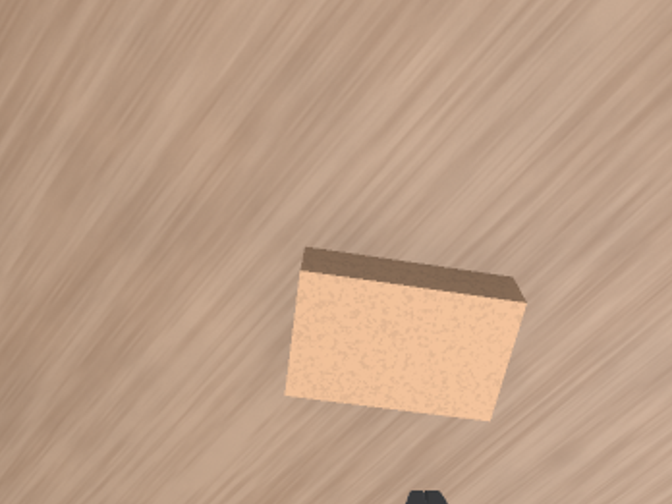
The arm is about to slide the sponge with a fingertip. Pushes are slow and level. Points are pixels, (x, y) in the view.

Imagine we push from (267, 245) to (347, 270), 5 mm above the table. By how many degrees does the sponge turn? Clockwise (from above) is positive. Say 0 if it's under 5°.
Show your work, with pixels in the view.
In the view, it goes mostly right.
The center of mass is at (399, 335). Projected to the push's height, it's at (398, 327).
The push's line passes above the center of mass.
Pushing right, above the center of mass, turns it clockwise.
Answer: 11
